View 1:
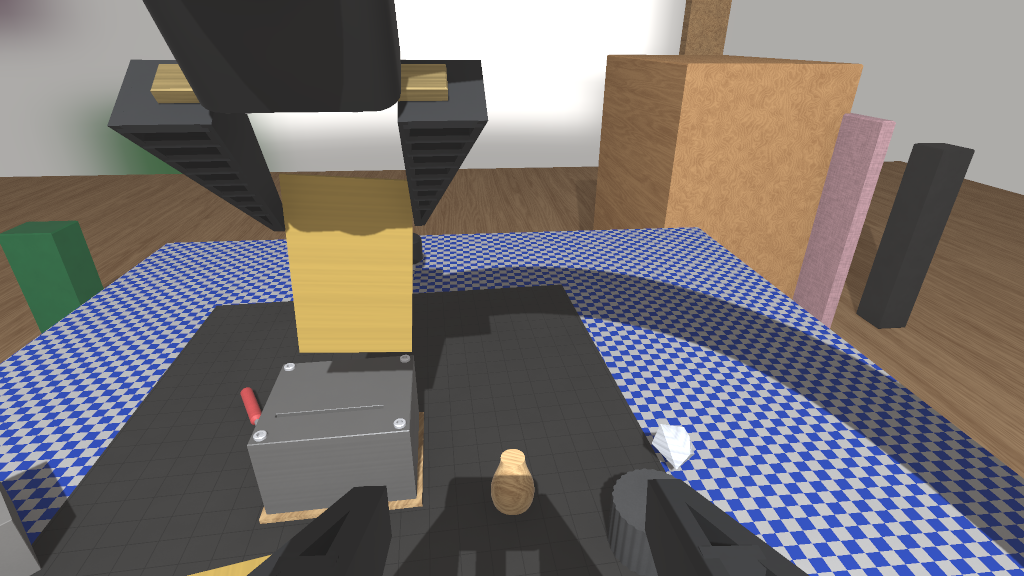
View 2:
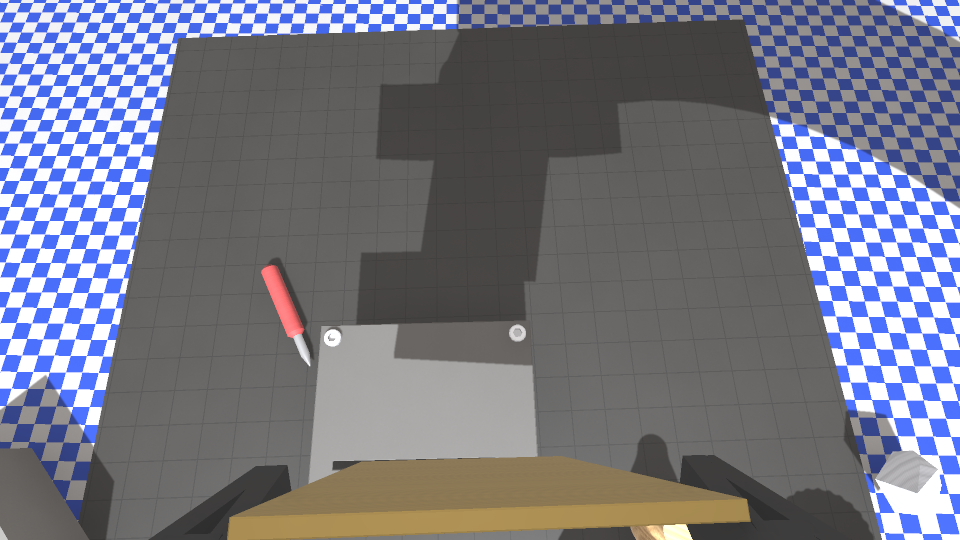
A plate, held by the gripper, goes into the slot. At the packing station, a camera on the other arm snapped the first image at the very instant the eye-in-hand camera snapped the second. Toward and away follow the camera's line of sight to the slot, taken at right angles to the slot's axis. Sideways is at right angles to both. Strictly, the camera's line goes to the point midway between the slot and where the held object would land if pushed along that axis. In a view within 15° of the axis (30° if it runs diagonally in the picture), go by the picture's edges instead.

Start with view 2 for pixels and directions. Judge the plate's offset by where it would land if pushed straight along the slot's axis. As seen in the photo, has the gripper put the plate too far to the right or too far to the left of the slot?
It has put it too far to the right.
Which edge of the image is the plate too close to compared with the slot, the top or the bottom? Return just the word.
top
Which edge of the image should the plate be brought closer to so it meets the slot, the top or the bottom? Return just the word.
bottom
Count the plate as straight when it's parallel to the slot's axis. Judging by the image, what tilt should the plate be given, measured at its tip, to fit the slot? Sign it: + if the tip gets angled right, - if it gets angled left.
5°
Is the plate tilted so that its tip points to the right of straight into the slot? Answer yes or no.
no
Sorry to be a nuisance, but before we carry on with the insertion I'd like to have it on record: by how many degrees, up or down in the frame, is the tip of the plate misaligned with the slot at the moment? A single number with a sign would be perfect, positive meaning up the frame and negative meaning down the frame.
+2°
